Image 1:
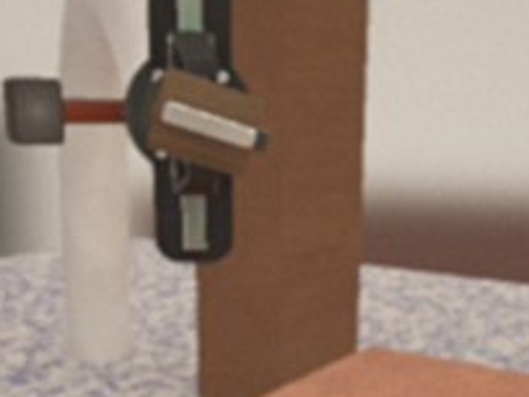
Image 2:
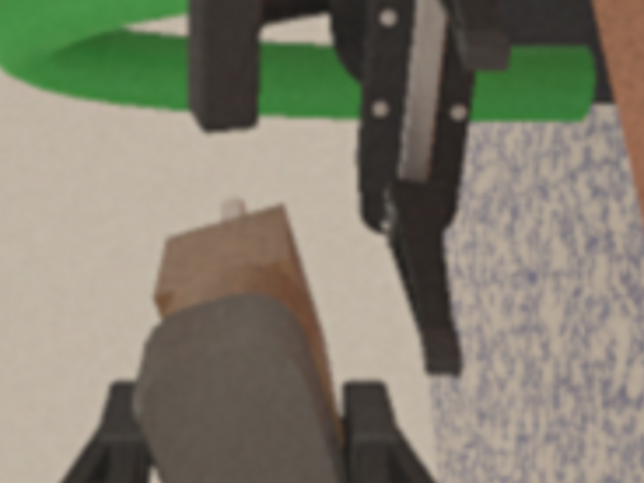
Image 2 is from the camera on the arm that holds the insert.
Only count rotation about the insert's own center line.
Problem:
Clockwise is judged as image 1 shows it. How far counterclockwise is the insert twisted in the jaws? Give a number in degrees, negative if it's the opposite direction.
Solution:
-17
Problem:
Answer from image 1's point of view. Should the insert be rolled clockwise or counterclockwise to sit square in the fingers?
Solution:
counterclockwise
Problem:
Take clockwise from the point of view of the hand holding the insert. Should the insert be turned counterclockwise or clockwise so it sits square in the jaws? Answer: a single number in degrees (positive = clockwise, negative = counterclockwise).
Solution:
+17
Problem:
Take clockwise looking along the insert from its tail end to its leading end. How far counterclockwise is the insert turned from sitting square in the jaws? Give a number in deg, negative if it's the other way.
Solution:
+17
